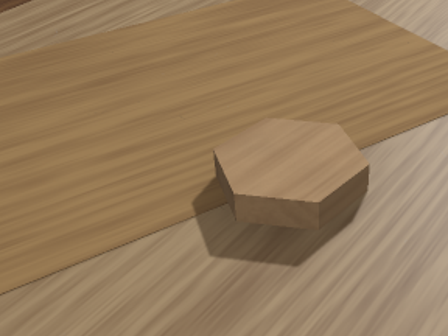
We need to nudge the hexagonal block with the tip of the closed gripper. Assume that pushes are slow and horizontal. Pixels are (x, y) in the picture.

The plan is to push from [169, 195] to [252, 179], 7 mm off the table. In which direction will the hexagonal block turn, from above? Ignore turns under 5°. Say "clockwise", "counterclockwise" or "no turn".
no turn

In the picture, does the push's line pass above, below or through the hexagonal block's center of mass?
Through it

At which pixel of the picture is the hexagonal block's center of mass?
[290, 169]

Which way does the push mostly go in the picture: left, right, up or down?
right
